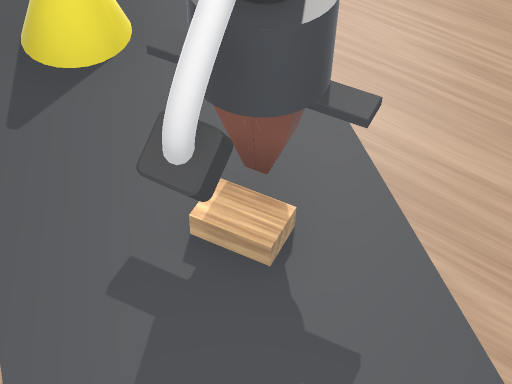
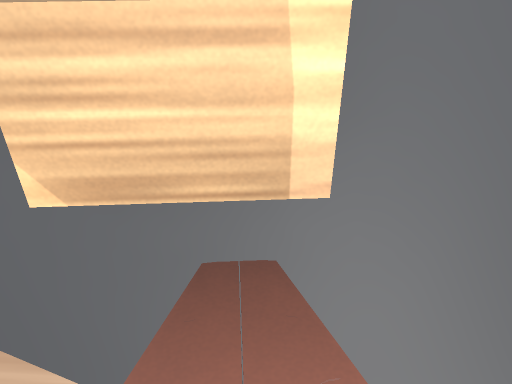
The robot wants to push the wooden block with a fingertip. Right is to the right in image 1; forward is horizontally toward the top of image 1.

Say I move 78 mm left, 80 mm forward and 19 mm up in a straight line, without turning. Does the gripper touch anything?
No.
